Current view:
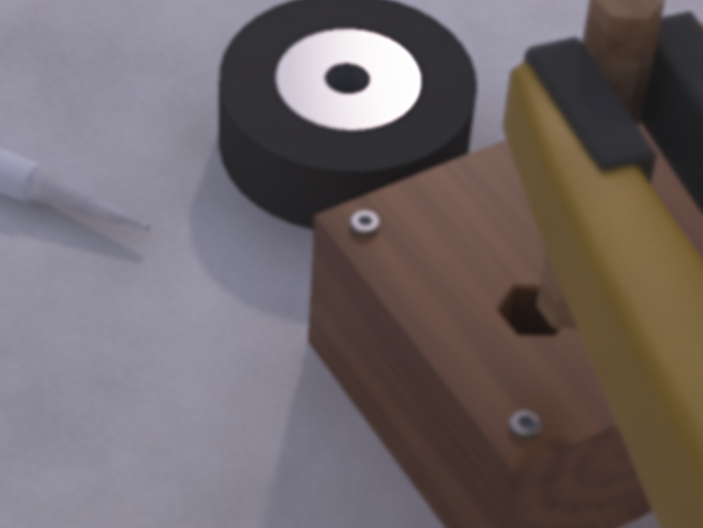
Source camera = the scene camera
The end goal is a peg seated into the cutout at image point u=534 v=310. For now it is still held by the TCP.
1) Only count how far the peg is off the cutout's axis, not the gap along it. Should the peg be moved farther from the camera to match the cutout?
Yes

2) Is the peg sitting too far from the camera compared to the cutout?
No

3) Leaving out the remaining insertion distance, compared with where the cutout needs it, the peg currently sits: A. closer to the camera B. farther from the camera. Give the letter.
A

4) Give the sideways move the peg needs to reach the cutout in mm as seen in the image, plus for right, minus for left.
-5 mm

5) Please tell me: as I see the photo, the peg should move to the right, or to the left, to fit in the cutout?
To the left

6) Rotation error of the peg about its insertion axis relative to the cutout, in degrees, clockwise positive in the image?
+3.8

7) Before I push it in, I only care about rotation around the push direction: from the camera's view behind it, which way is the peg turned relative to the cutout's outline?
Clockwise
